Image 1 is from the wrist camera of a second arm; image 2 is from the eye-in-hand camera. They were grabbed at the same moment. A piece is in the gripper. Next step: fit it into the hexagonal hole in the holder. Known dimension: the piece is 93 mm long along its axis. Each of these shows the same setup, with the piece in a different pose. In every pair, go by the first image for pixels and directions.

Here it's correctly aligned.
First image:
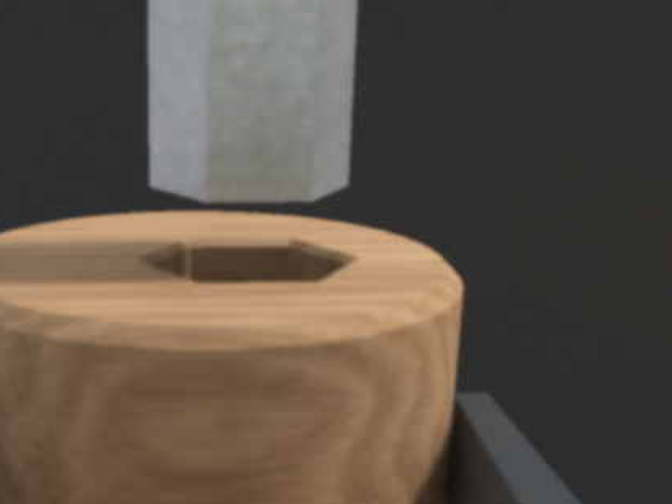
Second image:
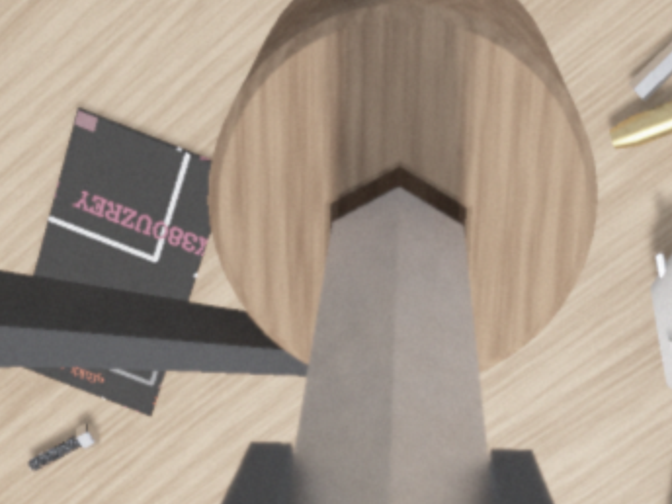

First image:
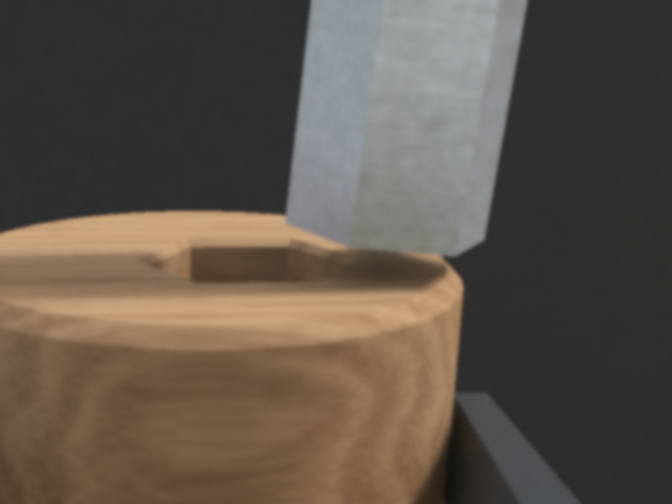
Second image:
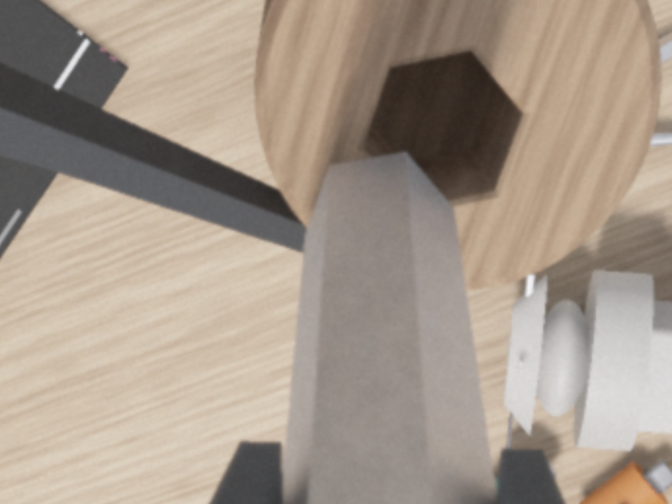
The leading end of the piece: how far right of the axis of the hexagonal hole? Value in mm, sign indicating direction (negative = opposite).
13.1
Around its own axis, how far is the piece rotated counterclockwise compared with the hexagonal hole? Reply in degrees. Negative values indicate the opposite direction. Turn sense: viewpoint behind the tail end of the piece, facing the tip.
-1
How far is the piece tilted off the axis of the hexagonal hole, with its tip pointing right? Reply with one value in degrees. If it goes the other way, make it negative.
-5
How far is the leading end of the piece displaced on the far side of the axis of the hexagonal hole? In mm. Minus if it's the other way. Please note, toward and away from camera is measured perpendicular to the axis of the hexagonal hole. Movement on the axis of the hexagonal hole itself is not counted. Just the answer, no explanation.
-2.4
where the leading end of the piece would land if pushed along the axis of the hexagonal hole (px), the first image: [382, 268]

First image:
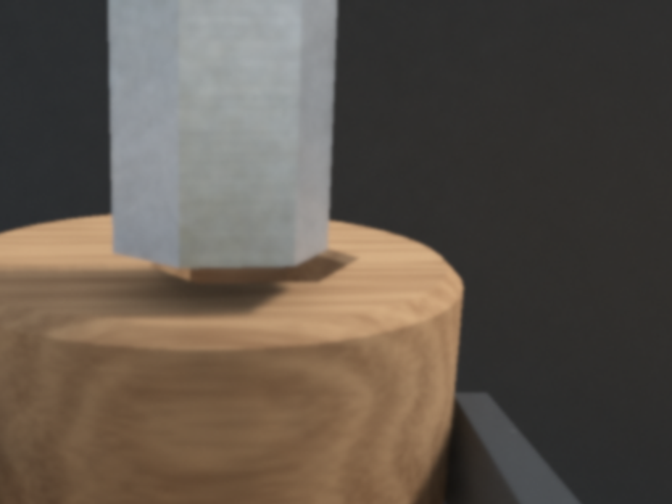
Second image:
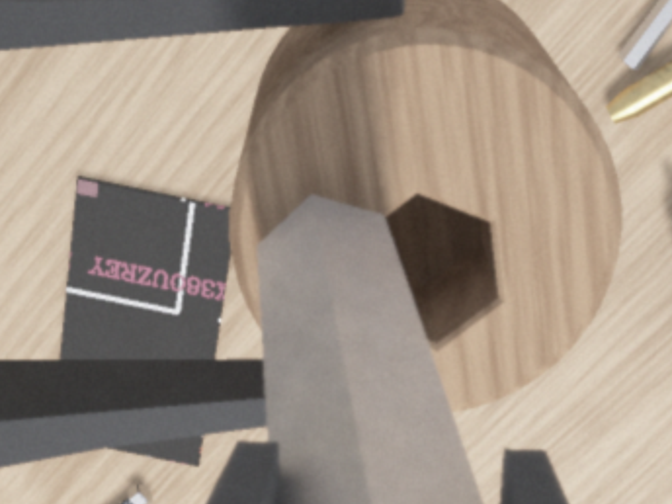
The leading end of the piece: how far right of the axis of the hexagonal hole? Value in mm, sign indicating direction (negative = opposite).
-2.5
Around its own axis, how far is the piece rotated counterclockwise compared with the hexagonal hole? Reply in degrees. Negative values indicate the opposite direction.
4
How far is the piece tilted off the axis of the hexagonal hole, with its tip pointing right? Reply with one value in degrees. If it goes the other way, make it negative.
0
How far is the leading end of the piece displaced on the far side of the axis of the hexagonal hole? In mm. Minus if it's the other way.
-12.7
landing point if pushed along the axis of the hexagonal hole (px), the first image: [220, 290]

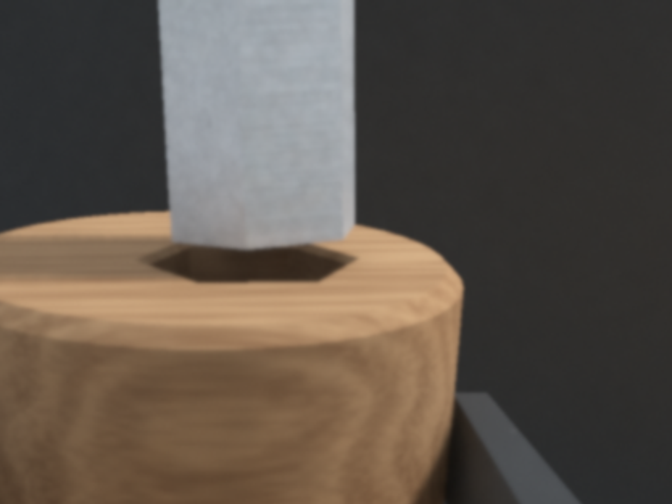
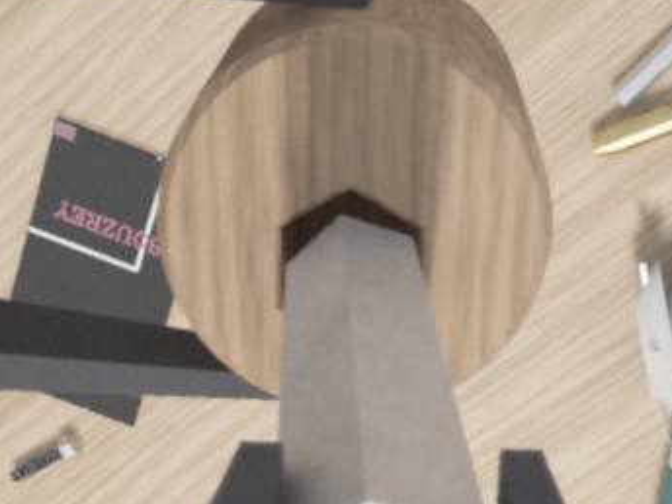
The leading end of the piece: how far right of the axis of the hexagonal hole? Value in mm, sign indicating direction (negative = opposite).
1.6
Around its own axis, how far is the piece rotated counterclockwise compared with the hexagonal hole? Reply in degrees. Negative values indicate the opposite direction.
13
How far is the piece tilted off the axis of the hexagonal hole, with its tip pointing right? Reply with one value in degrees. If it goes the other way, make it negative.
3
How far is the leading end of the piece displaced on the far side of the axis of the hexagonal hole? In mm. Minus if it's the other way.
1.3
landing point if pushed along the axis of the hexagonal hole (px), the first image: [264, 256]
